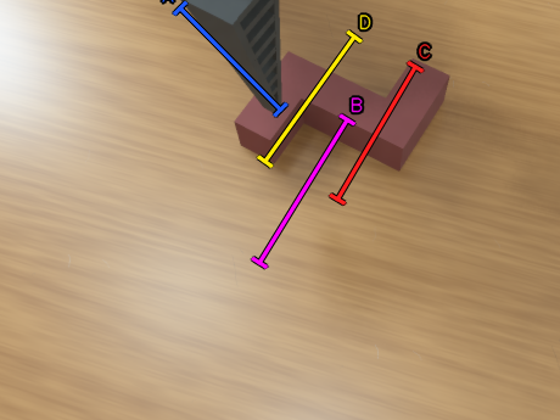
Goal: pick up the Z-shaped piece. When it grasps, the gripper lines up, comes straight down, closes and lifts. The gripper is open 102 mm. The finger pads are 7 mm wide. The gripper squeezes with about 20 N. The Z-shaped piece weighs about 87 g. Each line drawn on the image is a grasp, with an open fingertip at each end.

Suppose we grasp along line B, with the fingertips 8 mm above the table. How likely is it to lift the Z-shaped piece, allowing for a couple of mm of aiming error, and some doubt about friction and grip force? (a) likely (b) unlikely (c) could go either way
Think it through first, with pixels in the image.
Open fingertips: (259, 262) and (347, 119)
Way in: a finger hits the Z-shaped piece at (353, 104).
Answer: b
